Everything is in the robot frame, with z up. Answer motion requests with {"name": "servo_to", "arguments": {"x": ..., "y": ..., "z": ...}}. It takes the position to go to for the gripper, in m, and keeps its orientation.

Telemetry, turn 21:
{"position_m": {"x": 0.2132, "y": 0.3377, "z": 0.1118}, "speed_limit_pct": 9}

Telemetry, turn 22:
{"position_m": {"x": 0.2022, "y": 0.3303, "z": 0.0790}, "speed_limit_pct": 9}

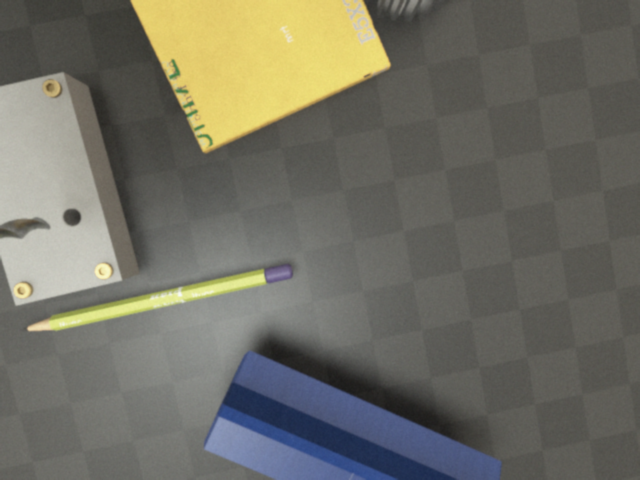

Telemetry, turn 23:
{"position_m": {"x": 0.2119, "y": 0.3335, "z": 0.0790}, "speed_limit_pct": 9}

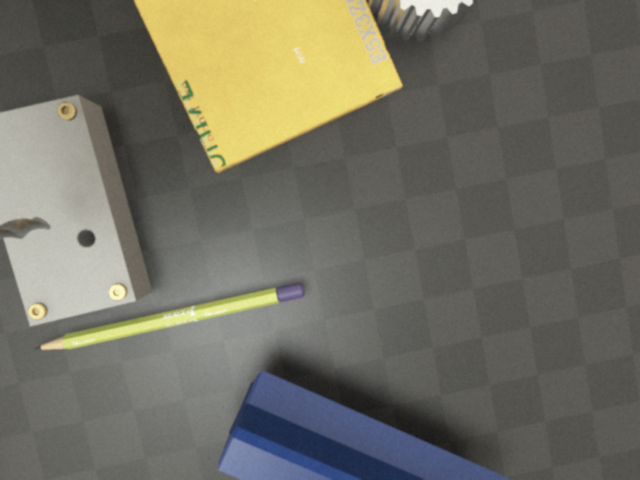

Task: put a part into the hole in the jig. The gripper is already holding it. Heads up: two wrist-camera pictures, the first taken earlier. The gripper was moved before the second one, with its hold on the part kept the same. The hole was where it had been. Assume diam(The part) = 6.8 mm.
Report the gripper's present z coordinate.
0.0790
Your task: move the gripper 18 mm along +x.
{"name": "servo_to", "arguments": {"x": 0.2299, "y": 0.3335, "z": 0.0790}}
